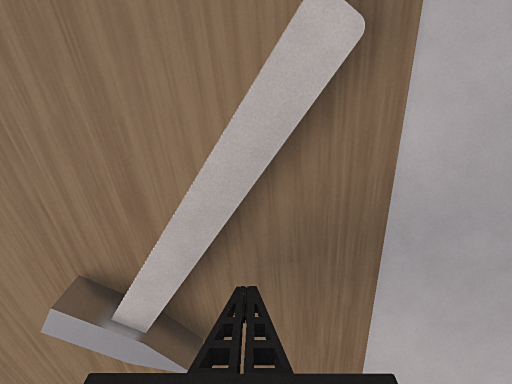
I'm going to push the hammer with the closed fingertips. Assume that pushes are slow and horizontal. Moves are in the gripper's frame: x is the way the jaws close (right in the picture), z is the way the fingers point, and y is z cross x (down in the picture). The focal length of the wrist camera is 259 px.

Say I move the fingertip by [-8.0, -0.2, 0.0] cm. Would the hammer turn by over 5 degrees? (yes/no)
yes
